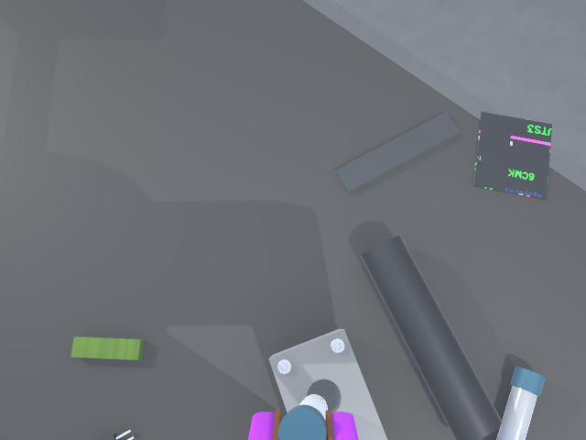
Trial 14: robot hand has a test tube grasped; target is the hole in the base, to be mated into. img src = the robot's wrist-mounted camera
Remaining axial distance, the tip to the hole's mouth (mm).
Can't tell exactly from nearly end-on: about 0 to 12 mm. A look from the side would settle it.
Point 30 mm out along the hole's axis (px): [328, 410]
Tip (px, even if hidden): [314, 408]
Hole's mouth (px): [324, 397]

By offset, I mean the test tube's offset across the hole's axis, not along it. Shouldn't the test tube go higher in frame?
Yes

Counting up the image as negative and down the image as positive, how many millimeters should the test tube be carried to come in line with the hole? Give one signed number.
-2.9 mm
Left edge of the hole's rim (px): [306, 397]
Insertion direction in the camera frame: [0.02, 0.24, 0.97]

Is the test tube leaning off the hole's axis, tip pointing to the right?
Yes
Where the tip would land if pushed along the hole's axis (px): [313, 404]

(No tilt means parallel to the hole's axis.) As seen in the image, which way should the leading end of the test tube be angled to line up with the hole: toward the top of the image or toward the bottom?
top

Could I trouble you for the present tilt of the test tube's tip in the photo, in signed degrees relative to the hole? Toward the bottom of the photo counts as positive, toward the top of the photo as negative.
+4°
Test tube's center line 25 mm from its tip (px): [310, 416]
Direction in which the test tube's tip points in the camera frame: [0.10, 0.30, 0.95]
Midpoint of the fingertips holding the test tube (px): [303, 420]

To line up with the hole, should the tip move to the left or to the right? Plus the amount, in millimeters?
4.4 mm right
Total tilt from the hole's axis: 6°
